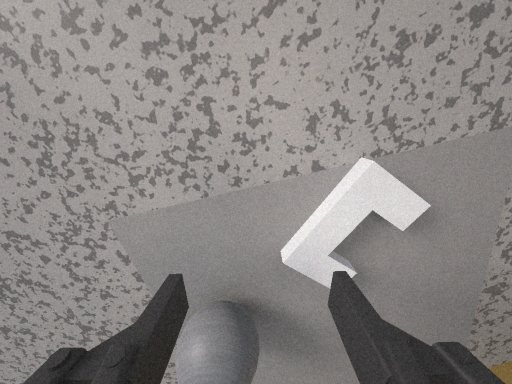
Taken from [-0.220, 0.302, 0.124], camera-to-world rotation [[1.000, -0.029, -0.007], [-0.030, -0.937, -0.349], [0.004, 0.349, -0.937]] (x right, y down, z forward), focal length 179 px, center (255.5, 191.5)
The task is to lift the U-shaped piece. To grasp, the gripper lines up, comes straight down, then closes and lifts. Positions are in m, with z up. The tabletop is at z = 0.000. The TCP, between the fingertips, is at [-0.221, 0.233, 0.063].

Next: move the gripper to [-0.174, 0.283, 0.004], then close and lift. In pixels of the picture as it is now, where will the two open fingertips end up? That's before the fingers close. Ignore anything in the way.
[276, 154] and [375, 153]

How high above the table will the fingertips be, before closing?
0.004 m

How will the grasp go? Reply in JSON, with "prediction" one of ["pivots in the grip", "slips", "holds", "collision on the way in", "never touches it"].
{"prediction": "collision on the way in"}

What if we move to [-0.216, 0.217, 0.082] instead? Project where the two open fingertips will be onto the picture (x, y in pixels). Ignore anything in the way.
[188, 362] and [357, 359]

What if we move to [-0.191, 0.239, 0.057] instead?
[251, 267] and [389, 265]
